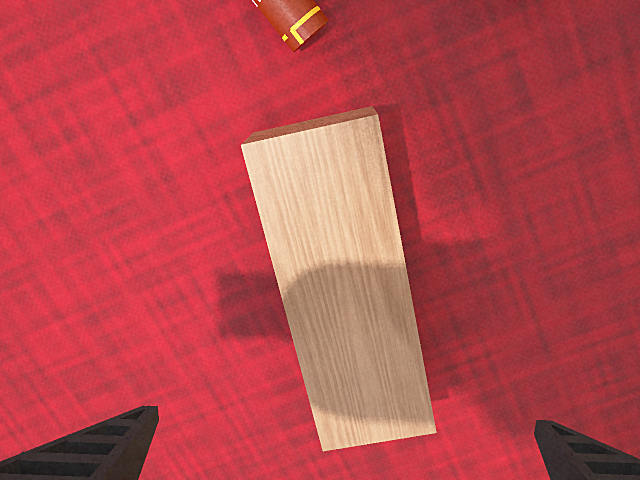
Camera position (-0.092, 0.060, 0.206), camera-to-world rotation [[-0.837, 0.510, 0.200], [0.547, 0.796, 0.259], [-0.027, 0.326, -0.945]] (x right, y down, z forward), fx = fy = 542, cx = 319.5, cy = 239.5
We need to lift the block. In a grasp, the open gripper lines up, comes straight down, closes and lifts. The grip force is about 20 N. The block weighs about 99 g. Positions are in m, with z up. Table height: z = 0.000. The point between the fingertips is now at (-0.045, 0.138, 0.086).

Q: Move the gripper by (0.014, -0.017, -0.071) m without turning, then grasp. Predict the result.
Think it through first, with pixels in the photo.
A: Open fingertips: (159, 283) and (416, 291)
Their height above the table: 0.015 m
Way in: clear.
The fingers overlap it by 0.013 m from their tips.
Width at the pads: 0.047 m
Once gripped, the pads press on it about 10° from head-on.
Weight: about 99 g
Center of mass: (346, 285), 0.003 m horizontally from the middle of where it's gripped
The pads can hold that.
Answer: It's held firmly, and lifts cleanly.

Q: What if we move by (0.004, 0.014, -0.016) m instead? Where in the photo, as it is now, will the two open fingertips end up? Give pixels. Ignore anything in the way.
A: (192, 418) and (525, 430)

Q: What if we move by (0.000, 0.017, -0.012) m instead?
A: (208, 429) and (547, 442)
